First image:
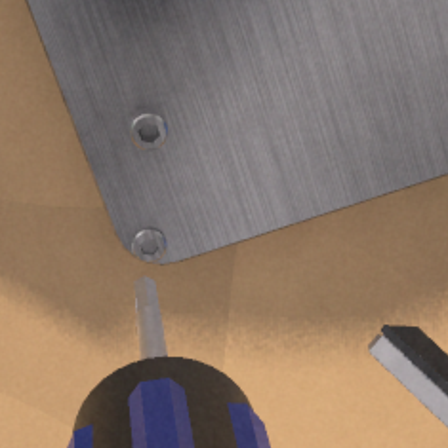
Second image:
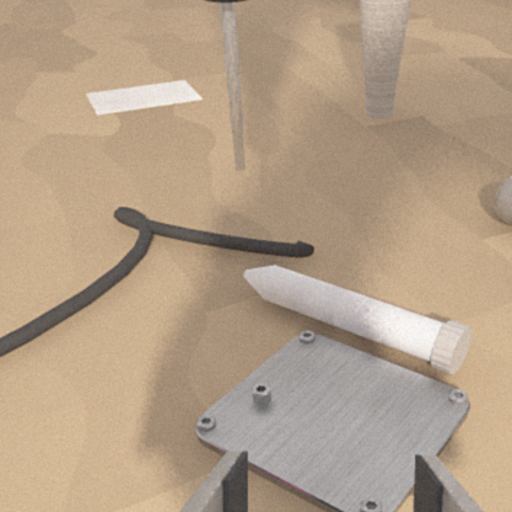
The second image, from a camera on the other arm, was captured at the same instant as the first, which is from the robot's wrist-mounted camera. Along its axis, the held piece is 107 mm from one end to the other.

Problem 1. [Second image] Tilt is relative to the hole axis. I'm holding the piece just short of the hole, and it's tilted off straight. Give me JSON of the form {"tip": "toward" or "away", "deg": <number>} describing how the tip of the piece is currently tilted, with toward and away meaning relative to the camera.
{"tip": "away", "deg": 3}

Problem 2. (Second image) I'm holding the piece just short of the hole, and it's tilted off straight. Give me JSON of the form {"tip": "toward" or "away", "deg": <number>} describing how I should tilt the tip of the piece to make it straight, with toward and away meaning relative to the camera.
{"tip": "toward", "deg": 3}

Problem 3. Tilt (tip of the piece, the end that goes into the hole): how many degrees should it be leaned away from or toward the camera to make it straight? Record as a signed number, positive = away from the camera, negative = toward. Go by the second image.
-3°

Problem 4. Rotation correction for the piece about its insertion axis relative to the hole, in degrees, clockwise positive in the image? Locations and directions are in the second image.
-18
